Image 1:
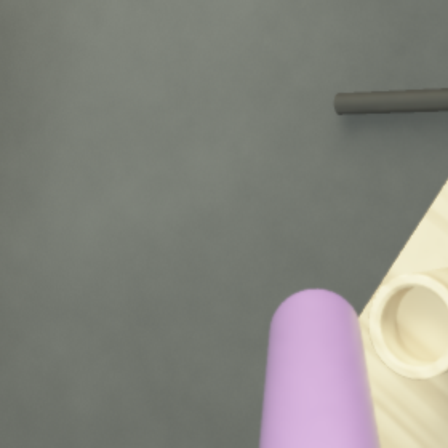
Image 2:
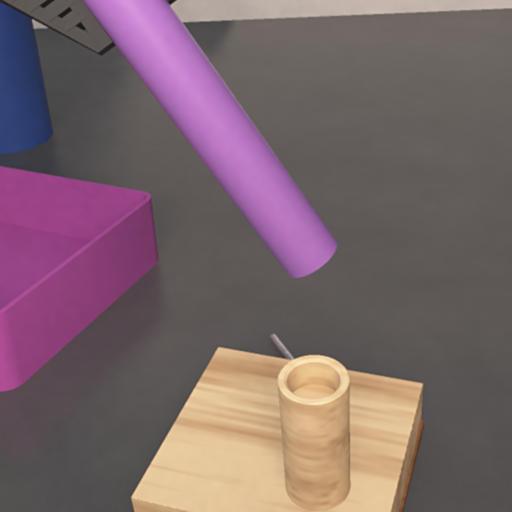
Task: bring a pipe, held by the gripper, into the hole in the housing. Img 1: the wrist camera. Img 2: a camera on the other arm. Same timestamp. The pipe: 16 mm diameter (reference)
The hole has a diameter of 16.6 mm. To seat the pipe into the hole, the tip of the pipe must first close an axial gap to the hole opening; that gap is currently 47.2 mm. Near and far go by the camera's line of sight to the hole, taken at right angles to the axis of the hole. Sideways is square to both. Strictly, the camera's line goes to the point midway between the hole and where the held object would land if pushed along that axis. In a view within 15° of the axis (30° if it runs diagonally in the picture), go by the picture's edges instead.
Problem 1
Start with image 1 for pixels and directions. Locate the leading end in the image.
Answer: [315, 334]
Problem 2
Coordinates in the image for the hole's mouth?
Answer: [414, 326]
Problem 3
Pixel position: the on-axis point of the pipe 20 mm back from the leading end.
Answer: [317, 382]
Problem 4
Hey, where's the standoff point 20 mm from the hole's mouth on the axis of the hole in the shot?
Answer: [376, 338]
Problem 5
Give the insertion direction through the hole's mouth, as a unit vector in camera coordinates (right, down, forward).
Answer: [0.47, 0.17, 0.87]
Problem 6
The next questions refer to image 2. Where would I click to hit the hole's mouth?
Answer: [313, 378]
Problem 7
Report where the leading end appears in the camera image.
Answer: [312, 257]
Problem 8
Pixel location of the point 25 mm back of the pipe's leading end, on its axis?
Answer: [260, 186]
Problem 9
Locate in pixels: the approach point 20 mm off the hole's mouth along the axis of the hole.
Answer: [311, 327]
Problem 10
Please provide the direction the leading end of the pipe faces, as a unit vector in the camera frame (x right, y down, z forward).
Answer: [0.55, 0.74, 0.38]
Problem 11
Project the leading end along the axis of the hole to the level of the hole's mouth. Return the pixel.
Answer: [317, 386]
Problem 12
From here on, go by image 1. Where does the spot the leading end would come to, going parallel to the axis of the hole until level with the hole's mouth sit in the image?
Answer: [414, 308]
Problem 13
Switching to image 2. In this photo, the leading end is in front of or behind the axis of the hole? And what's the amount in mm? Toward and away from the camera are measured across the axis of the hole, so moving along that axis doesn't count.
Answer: 4 mm in front
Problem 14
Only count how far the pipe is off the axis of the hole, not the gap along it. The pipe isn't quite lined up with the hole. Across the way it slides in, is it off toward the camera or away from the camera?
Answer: toward
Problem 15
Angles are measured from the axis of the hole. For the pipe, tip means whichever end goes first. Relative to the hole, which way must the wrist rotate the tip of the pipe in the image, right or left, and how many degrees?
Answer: Left, 30 degrees
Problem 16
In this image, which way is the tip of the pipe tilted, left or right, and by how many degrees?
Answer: Right, 30 degrees
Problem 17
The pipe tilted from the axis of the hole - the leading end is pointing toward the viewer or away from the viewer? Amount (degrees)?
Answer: 5° toward
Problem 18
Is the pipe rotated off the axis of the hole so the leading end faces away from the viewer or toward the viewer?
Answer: Toward
